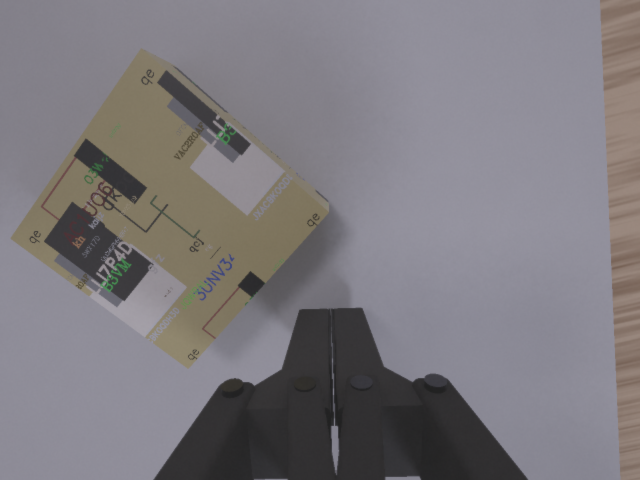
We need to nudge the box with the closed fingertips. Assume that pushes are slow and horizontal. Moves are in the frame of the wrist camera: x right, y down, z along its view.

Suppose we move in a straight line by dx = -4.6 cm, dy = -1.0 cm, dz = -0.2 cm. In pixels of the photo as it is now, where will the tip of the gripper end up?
[186, 303]

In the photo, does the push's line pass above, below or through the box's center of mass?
Below it

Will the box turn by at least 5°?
Yes.
